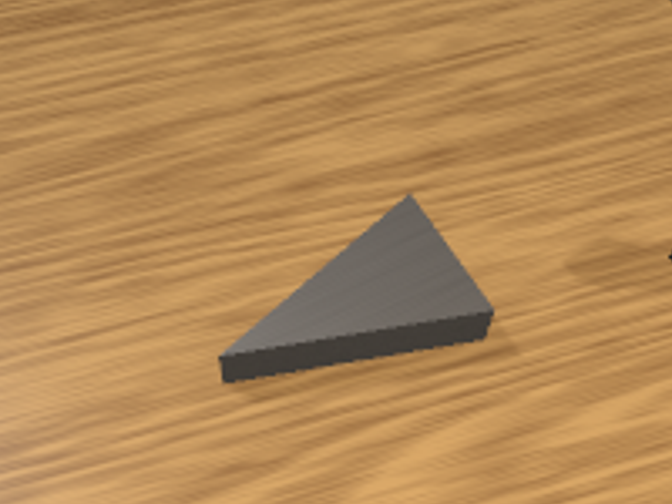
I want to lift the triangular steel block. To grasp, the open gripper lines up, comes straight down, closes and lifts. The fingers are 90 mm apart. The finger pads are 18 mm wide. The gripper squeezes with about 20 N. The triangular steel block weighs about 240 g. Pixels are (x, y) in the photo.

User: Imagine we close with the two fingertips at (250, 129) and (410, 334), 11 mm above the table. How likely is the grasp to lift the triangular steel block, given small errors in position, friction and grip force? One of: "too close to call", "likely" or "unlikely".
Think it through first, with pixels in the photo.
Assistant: Way in: a finger hits the triangular steel block at (440, 315).
Answer: unlikely
